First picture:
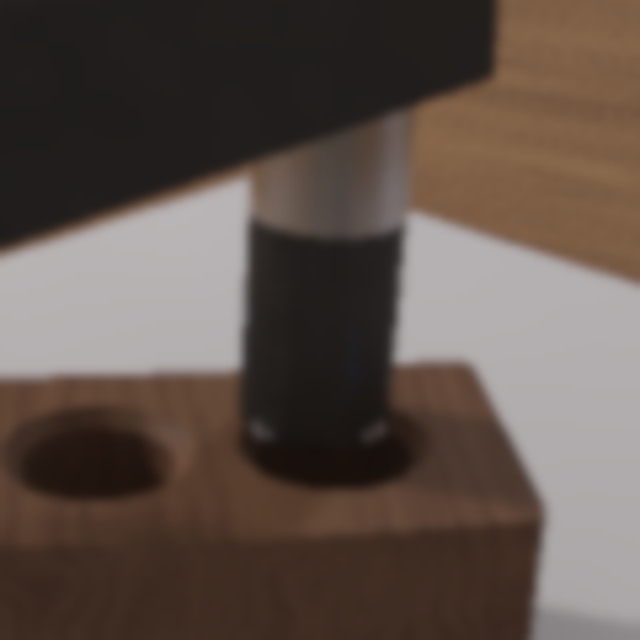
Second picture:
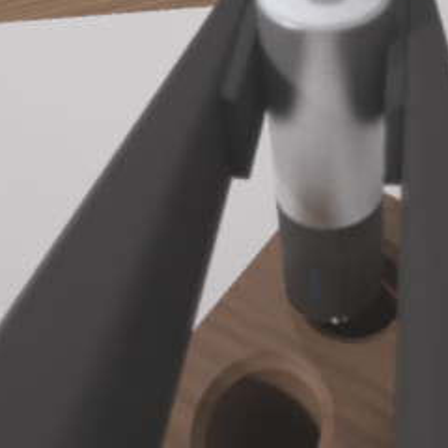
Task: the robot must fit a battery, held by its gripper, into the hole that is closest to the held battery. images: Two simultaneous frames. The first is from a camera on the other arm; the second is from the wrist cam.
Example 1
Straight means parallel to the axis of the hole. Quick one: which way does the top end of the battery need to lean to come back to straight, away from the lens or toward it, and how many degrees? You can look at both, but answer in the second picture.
Toward the lens, 3°

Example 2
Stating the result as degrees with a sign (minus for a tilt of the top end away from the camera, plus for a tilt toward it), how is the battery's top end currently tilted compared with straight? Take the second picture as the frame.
-3°

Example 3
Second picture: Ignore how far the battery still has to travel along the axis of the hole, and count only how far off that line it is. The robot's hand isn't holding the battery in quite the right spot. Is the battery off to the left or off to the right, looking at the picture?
It's off to the left.
